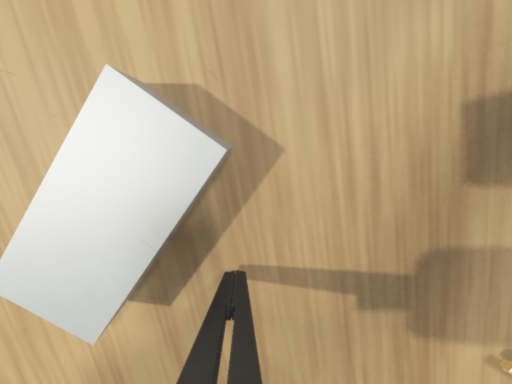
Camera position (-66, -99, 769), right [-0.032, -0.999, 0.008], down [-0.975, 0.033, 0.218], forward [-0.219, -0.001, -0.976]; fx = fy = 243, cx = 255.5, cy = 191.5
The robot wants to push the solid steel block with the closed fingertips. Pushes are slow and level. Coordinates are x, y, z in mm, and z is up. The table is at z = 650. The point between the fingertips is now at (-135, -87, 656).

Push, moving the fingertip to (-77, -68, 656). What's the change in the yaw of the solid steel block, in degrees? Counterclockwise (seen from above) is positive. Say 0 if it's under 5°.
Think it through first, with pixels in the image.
The push goes from (235, 276) to (188, 164).
In the image, it goes mostly up.
The center of mass is at (119, 211). Projected to the push's height, it's at (128, 206).
The push's line passes right of the center of mass.
Pushing up, right of the center of mass, turns it counterclockwise.
Answer: 20
